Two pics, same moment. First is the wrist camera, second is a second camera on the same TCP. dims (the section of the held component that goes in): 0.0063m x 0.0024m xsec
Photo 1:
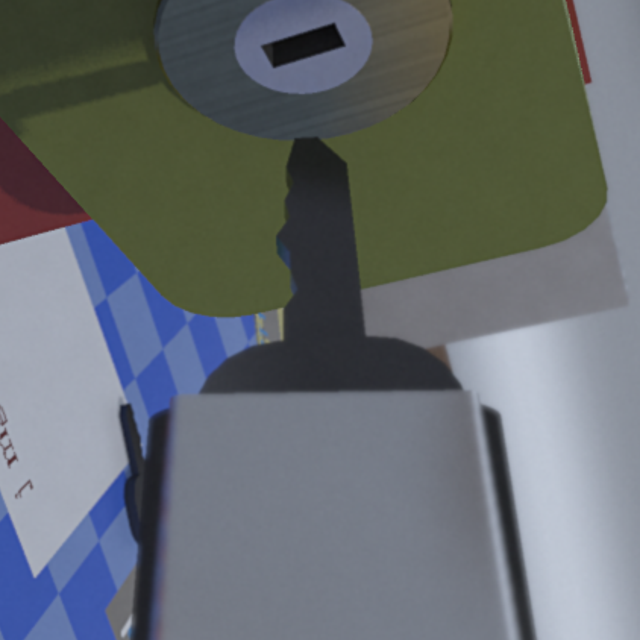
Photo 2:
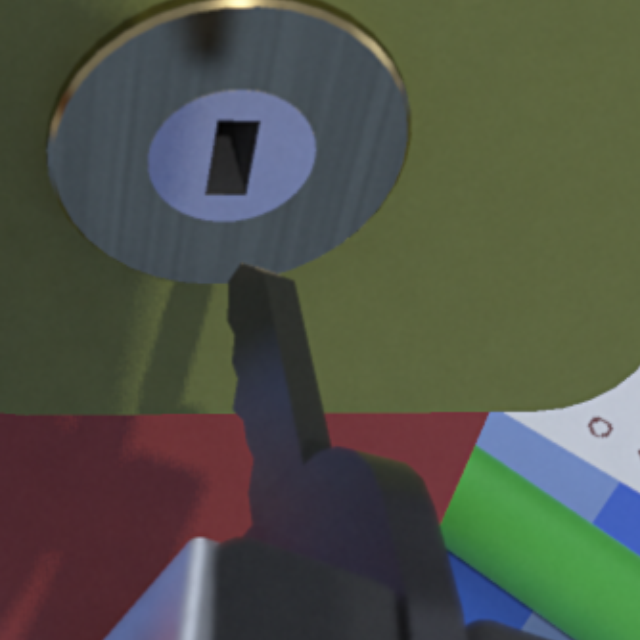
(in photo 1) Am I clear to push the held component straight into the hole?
No. Roll the held component 20.5° anticlockwise, as seen from its rear end. Then slide it straight in.
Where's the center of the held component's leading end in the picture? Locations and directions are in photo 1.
(306, 146)
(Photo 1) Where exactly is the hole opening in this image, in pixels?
(303, 45)
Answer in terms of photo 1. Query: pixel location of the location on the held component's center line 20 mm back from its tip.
(323, 352)
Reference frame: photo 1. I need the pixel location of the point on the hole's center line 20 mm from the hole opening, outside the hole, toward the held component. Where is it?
(312, 226)
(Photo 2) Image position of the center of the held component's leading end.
(249, 276)
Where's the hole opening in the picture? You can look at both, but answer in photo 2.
(232, 158)
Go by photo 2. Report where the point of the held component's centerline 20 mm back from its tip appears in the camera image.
(295, 511)
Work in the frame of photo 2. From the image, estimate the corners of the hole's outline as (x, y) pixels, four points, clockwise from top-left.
(217, 119), (260, 120), (246, 195), (204, 194)
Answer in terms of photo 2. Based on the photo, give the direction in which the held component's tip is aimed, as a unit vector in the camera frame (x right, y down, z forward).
[-0.13, -0.77, 0.62]
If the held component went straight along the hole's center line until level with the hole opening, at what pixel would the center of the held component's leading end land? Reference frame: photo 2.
(228, 159)
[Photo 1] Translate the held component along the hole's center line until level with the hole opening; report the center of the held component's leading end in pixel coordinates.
(301, 43)
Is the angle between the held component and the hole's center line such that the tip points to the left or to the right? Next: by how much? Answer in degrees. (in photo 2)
left, 0.5°
